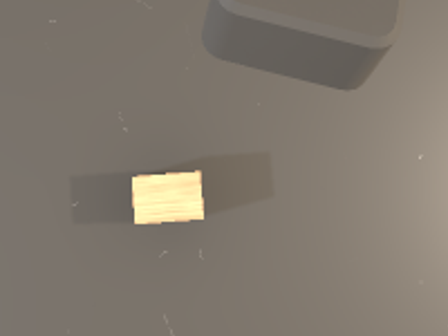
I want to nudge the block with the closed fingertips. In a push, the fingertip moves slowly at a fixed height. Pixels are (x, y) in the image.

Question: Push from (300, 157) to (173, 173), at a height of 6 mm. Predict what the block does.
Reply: It slides, and turns counterclockwise by about 35° (seen from above).
